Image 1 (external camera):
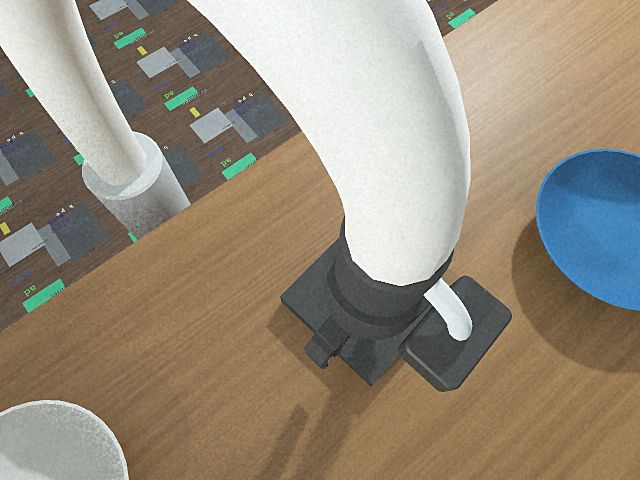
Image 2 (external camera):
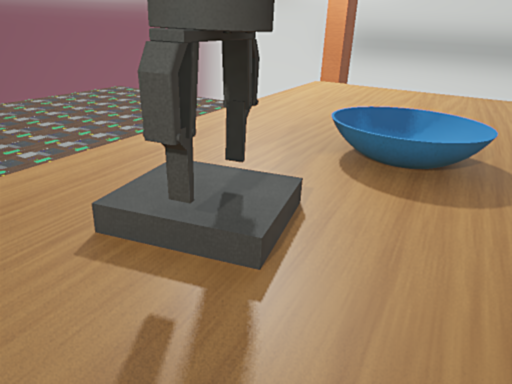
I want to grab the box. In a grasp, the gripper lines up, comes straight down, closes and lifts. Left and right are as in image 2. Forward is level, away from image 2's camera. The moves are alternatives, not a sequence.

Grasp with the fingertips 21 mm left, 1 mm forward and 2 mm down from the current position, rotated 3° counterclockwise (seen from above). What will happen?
The fingers miss it, and close on air.

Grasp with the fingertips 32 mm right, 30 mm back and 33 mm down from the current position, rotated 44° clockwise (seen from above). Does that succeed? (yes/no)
no

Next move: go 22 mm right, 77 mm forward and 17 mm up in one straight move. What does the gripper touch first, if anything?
Nothing

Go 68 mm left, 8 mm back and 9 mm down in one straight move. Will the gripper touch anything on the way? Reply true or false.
false
